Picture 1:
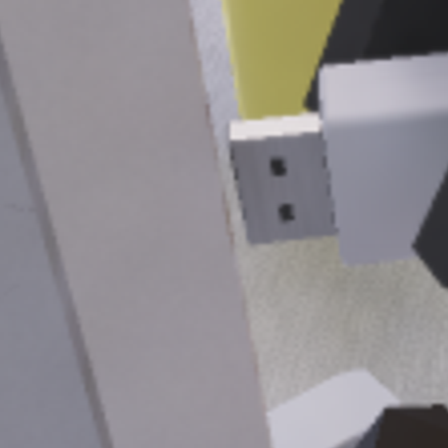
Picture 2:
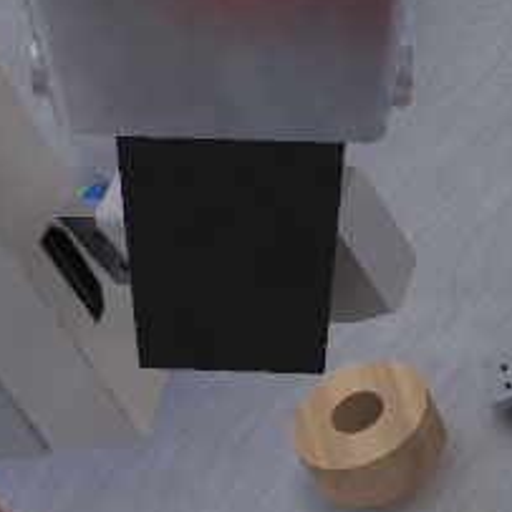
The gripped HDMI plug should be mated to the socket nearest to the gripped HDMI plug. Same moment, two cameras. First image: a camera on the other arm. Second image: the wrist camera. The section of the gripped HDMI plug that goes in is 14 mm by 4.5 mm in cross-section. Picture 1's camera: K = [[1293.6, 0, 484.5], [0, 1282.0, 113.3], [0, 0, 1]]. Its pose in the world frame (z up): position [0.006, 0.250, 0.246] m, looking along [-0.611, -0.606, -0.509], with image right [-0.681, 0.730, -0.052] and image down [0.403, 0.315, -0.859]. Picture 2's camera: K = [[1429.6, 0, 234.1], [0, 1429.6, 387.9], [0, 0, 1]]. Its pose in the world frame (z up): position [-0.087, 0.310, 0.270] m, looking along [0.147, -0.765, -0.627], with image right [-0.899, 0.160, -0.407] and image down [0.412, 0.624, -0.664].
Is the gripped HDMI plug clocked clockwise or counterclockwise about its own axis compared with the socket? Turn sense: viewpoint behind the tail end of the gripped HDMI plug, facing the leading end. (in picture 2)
counterclockwise
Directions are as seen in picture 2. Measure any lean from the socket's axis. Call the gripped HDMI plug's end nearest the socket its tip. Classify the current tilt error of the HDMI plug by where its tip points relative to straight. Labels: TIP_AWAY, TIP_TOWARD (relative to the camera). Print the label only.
TIP_AWAY
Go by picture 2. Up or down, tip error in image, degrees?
Up 8°
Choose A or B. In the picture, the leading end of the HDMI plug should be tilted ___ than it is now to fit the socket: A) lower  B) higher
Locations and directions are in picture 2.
A
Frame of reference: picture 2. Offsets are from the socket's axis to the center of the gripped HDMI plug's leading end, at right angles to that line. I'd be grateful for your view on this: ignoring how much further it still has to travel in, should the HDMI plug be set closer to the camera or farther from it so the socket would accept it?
closer
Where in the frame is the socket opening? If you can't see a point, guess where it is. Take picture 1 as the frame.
[223, 221]
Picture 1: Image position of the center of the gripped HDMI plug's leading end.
[237, 180]
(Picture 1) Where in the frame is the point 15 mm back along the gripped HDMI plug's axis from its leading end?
[390, 162]
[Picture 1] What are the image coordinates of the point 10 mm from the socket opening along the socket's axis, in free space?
[324, 196]
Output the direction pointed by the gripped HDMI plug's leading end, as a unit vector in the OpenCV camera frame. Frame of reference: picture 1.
[-0.99, 0.11, -0.10]
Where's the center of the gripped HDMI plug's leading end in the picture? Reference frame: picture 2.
[94, 237]
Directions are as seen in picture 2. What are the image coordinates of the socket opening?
[76, 271]
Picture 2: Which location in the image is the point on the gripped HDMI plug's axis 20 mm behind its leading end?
[220, 239]
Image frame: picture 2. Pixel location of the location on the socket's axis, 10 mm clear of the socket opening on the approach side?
[143, 260]
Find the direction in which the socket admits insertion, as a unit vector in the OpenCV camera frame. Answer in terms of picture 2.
[-0.88, 0.09, 0.47]
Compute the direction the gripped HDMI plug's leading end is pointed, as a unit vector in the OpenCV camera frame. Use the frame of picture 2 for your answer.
[-0.80, -0.08, 0.59]
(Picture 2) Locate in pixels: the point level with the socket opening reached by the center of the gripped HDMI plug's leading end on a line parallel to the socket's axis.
[78, 240]
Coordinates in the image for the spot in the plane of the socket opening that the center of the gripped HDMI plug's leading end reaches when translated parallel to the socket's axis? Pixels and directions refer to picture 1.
[213, 185]
